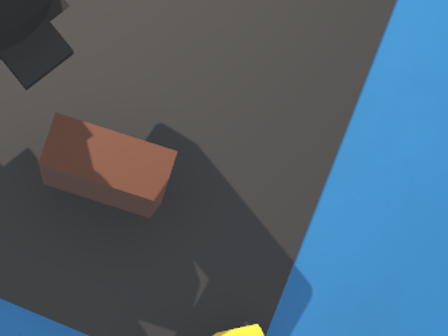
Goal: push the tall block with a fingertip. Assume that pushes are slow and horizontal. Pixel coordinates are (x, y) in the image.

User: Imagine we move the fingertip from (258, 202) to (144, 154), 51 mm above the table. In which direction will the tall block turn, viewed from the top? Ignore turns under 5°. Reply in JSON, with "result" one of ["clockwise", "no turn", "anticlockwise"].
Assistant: {"result": "anticlockwise"}
